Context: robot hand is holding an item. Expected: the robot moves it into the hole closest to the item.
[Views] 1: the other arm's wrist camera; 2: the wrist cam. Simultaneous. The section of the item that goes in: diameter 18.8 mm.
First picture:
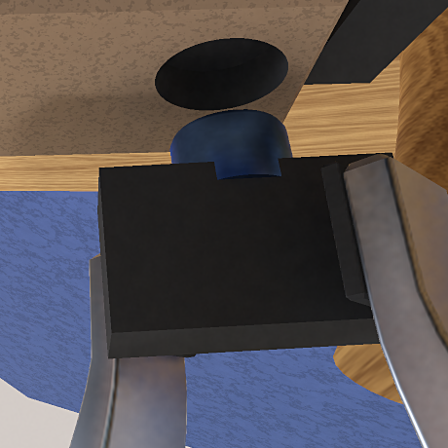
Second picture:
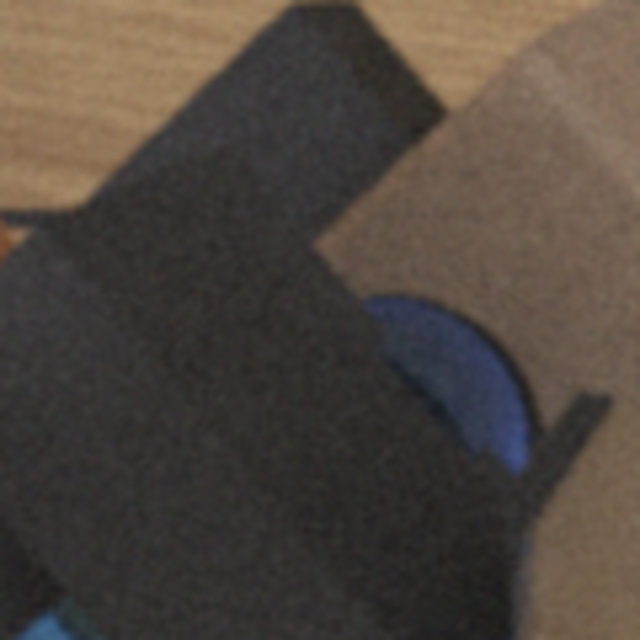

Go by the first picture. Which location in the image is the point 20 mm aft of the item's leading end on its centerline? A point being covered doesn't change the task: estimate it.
(248, 254)
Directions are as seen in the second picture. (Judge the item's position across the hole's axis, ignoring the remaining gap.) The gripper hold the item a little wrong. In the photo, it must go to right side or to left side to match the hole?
Left side
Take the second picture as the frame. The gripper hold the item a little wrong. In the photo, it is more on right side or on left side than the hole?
Right side
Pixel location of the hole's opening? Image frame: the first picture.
(220, 77)
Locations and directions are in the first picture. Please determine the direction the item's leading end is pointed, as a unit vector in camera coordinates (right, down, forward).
[-0.05, -0.87, 0.48]
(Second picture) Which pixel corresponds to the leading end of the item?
(407, 418)
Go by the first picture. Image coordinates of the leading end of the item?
(226, 138)
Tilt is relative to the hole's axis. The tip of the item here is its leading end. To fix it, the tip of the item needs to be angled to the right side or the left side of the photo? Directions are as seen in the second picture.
It needs to be angled to the left side.
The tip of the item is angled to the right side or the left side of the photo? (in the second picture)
It is angled to the right side.
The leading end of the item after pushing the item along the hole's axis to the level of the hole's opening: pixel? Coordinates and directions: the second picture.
(445, 380)
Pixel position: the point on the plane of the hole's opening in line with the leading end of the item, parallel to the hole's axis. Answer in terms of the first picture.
(220, 93)
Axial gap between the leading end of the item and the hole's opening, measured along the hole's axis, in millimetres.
8.7 mm
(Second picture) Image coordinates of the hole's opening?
(411, 425)
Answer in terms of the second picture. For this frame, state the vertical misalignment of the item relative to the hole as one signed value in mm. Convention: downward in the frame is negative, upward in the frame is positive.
+3.9 mm
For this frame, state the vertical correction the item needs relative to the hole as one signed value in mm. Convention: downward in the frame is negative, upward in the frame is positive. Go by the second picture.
-3.9 mm
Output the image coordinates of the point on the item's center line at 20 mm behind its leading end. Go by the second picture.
(292, 519)
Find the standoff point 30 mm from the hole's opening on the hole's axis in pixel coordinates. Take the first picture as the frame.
(246, 254)
